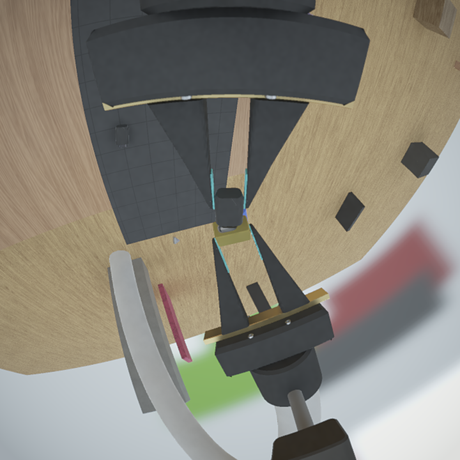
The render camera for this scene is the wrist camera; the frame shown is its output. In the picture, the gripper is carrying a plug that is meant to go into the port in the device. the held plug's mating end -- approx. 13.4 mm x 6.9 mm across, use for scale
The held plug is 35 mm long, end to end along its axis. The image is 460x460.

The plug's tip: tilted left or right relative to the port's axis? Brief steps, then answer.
Tip at (229, 224)
30 mm back along its center line: (229, 198)
If it were straight, that would be at (223, 202)
The difference has a component of 7.0 px right
At about 1.48 px/mm, that's 7.0 / 1.48 = 4.7 mm
Its tail end leans asin(4.7 / 30) = 9° that way, so its tip points left
Answer: Left

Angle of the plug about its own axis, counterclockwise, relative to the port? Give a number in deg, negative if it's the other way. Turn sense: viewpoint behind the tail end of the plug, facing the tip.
-10

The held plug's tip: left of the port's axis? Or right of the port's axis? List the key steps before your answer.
Tip at (229, 224), port at (227, 226)
Gap along the axis ≈ 1.2 mm
Pushed straight in, it lands at (229, 225)
Its miss has a component of 2.6 px right
Scale that way ≈ 1.27 px/mm
Offset = 2.6 / 1.27 = 2.0 mm
Answer: Right

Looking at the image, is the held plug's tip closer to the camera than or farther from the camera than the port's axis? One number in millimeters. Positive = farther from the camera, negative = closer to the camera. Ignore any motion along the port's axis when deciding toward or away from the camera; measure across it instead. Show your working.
Tip at (229, 224), port at (227, 226)
Gap along the axis ≈ 1.2 mm
Pushed straight in, it lands at (229, 225)
Its miss has a component of 0.6 px farther from the camera
Scale that way ≈ 1.09 px/mm
Offset = 0.6 / 1.09 = 0.6 mm
Answer: 0.6

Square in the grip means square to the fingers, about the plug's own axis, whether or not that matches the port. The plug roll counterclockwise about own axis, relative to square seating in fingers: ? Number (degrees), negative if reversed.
0

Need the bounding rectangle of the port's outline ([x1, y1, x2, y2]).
[218, 221, 235, 232]

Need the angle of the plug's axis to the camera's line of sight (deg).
37

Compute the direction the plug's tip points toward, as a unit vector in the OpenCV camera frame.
[0.00, 0.59, 0.81]

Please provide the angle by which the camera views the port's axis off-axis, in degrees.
31
